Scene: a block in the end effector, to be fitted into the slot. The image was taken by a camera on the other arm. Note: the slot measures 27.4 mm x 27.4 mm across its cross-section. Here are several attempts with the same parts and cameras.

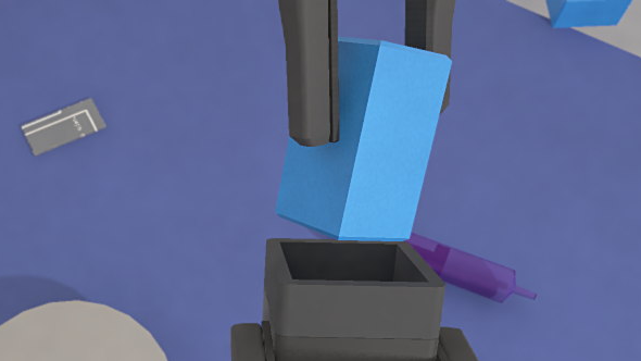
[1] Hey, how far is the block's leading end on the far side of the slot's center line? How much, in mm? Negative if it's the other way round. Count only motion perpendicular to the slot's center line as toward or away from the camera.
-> -6
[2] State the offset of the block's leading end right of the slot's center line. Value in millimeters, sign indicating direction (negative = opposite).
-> -2
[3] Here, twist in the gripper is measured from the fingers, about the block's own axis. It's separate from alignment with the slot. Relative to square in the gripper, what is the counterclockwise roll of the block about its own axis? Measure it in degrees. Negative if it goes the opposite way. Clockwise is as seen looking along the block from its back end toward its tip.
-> -2
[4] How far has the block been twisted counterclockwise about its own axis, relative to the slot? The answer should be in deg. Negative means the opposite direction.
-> 33

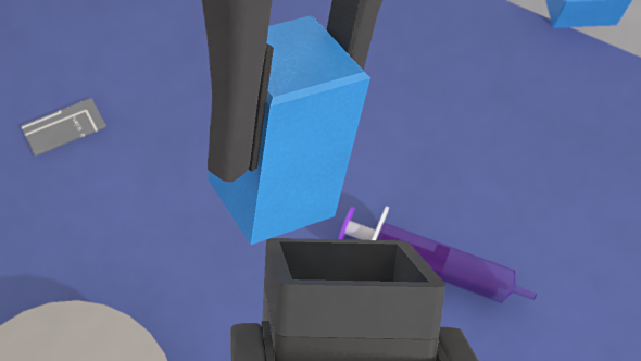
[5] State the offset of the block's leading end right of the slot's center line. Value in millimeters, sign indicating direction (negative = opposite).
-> -18
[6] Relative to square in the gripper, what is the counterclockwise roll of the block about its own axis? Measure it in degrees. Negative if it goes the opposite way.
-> -21
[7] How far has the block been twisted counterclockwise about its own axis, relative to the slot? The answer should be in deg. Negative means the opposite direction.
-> 26

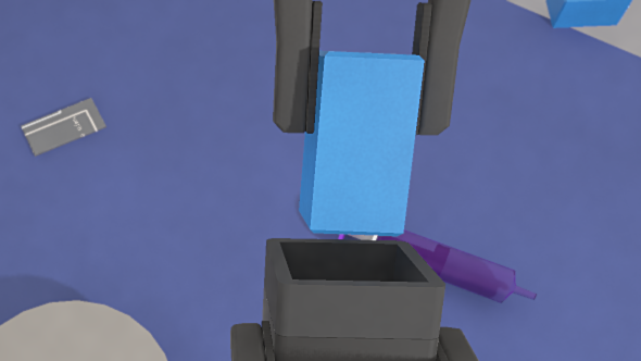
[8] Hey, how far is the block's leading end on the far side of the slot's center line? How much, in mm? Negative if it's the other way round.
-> 7
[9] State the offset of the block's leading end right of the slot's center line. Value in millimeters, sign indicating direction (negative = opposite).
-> -1
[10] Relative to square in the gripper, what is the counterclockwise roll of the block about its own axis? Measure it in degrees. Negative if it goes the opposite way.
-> 0
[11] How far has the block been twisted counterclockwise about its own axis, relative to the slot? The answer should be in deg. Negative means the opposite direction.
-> 0

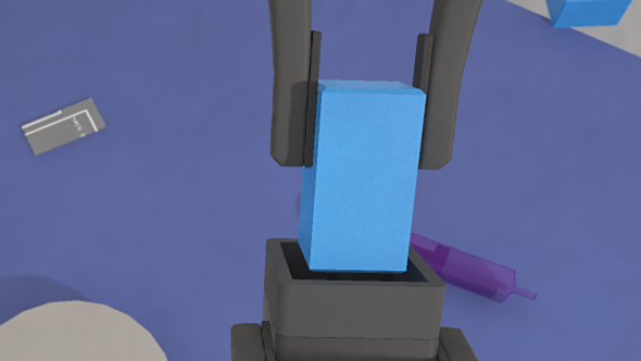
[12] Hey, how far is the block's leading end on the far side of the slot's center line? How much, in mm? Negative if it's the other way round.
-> 0
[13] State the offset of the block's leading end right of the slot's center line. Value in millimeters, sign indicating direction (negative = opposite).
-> 0
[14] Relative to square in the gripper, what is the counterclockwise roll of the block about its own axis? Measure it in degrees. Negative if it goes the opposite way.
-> 0
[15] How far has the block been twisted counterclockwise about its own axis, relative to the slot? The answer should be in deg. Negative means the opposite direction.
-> 0

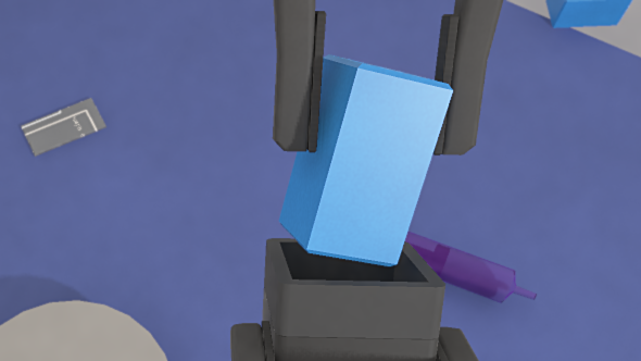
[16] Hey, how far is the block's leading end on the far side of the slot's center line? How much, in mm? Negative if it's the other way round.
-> -4
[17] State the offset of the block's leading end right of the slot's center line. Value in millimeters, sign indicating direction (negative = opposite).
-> -3
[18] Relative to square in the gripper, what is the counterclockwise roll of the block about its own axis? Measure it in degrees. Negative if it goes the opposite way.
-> 11
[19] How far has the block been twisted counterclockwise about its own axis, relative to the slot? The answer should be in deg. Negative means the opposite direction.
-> 11

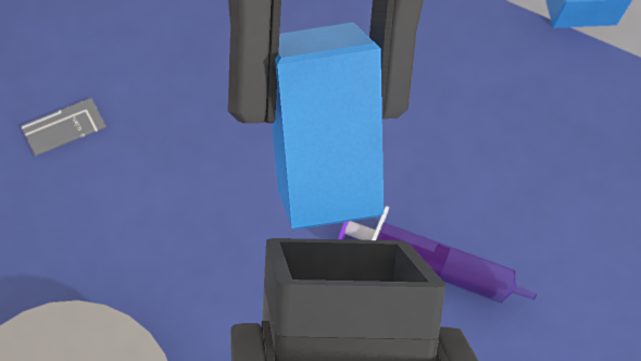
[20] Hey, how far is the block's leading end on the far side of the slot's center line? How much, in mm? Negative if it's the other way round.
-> 9
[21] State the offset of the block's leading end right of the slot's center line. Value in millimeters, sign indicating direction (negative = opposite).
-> -5
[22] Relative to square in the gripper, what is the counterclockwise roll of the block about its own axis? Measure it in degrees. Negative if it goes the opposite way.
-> -18
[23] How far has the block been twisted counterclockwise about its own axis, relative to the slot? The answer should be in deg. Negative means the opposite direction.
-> 3

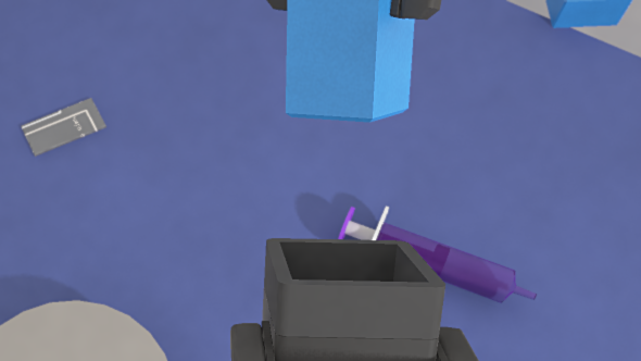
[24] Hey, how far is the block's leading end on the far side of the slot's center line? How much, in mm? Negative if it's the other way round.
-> 11
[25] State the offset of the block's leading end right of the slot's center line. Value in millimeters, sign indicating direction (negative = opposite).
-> -3
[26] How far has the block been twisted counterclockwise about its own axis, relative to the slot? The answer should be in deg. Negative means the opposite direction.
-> -35

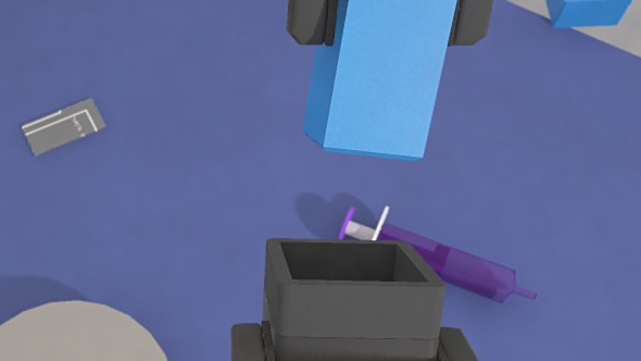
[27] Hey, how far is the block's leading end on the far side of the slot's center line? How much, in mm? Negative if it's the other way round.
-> -2
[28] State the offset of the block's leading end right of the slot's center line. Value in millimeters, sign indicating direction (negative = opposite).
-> 0
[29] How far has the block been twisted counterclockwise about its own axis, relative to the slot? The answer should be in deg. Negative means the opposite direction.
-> 5
